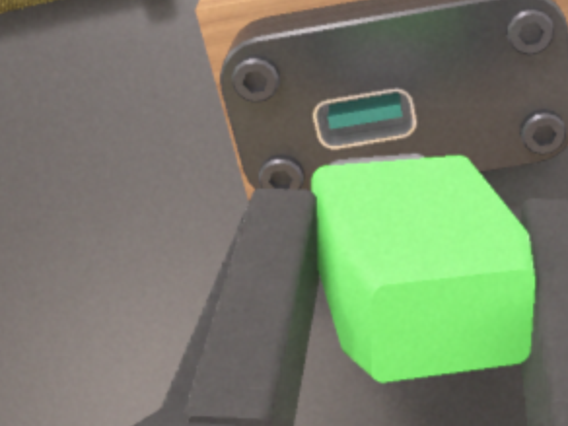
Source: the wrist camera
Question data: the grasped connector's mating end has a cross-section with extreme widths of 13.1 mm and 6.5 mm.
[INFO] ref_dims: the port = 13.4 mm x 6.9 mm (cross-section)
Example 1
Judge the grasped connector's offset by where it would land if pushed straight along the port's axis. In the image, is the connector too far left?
No
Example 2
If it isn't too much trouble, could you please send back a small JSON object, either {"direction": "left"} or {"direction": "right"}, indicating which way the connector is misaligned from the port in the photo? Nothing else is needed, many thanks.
{"direction": "right"}
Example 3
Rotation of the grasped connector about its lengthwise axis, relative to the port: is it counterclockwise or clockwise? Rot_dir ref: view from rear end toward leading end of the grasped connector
Clockwise
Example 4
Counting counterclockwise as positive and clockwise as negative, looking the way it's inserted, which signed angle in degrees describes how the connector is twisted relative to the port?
-12°
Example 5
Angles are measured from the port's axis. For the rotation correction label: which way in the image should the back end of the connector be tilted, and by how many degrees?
Left, 12°
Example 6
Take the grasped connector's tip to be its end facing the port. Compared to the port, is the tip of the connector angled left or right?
Left.
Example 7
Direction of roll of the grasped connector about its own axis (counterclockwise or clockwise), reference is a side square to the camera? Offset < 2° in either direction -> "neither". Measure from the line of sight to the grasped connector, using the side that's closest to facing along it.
Clockwise
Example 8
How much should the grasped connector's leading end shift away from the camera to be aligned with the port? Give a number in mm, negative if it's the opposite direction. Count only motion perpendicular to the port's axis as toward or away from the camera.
-1.1
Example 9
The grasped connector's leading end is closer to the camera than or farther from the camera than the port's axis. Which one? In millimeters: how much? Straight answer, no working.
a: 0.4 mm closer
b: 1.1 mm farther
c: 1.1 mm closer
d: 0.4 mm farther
b
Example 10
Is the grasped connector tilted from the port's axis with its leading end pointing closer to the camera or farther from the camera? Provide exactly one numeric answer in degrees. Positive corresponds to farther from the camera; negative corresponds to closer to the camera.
5
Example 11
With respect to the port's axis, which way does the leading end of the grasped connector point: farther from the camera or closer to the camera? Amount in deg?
Farther, 5°
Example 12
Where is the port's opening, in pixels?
[364, 119]
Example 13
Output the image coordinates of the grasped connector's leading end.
[377, 180]
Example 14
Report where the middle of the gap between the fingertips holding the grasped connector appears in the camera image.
[418, 241]
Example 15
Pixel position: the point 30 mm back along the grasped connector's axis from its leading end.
[442, 304]
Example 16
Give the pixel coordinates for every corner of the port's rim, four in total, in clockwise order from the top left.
[313, 105], [407, 89], [415, 132], [323, 148]
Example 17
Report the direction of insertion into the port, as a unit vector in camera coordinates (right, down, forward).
[-0.03, -0.38, 0.93]
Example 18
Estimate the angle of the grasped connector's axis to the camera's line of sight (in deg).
26°
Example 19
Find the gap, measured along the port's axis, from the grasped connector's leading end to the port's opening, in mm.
15.8 mm
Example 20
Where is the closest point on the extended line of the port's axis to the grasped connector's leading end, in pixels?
[363, 171]
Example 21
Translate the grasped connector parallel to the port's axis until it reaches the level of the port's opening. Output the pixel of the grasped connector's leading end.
[377, 126]
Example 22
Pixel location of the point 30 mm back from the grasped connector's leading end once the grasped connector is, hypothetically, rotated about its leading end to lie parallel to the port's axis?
[376, 332]
